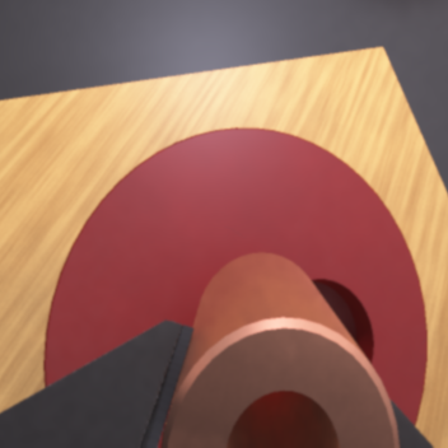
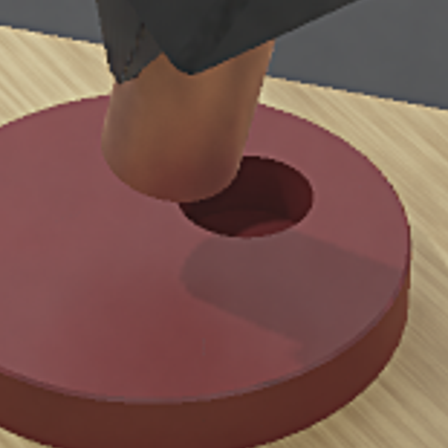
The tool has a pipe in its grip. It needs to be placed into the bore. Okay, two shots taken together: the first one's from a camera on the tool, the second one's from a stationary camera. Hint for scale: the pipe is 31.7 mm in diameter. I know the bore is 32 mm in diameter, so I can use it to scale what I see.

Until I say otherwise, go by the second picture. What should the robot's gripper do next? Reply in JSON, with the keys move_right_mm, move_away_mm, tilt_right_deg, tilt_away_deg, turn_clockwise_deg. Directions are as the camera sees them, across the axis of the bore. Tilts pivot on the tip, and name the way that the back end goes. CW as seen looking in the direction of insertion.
{"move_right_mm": 17.0, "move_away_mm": 16.7, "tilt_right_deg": -10, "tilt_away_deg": 12, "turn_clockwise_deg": 0}
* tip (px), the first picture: (260, 321)
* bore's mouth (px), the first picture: (323, 337)
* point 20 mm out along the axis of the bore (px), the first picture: (344, 342)
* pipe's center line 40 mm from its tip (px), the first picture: (274, 408)
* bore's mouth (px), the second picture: (245, 196)
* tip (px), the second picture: (170, 148)
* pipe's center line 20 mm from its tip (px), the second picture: (186, 87)
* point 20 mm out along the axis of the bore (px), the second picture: (245, 126)
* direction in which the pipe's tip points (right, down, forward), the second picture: [-0.20, 0.68, 0.71]
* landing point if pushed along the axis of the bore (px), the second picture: (171, 239)
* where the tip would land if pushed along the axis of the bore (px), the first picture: (248, 318)
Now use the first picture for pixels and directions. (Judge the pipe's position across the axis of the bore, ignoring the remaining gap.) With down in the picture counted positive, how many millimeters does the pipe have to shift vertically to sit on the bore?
5.1 mm
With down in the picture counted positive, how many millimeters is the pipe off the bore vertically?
-5.1 mm
